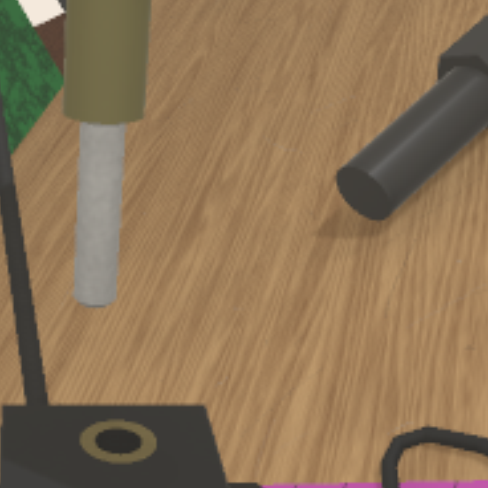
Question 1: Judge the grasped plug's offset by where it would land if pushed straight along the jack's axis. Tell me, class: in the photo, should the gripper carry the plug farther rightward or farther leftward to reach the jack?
It should carry it farther rightward.

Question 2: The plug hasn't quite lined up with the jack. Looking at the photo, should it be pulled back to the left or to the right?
It should be pulled back to the right.

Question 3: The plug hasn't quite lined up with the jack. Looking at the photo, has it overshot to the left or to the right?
It has overshot to the left.

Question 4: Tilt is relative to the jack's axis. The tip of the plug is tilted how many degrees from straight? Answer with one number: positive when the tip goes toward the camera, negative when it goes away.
+3°

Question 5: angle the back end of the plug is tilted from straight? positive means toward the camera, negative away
-3°

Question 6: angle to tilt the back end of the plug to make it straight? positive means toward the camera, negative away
+3°

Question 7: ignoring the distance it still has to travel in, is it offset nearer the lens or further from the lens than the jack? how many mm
further from the lens, 8.8 mm
